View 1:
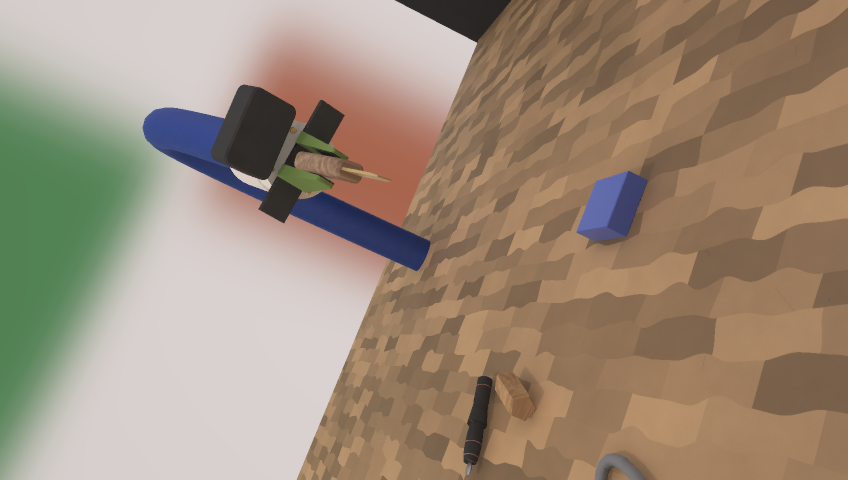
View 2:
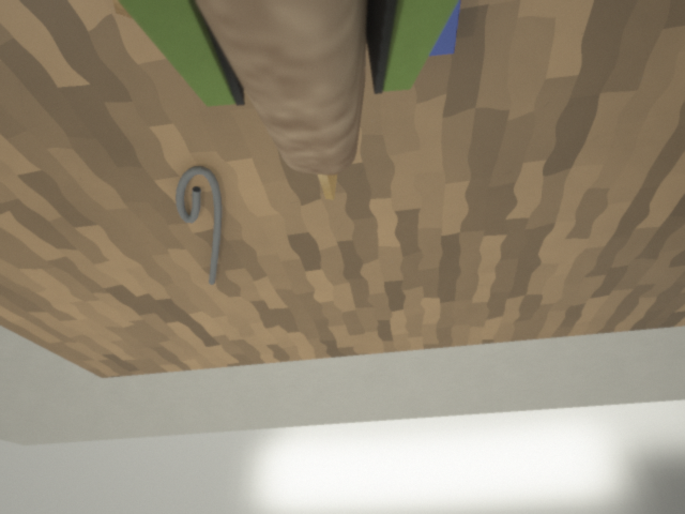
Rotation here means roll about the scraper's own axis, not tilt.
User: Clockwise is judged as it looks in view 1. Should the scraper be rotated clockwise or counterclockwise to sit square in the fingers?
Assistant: clockwise

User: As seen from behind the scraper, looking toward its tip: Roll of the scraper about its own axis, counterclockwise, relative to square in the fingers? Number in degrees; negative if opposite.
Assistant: -13
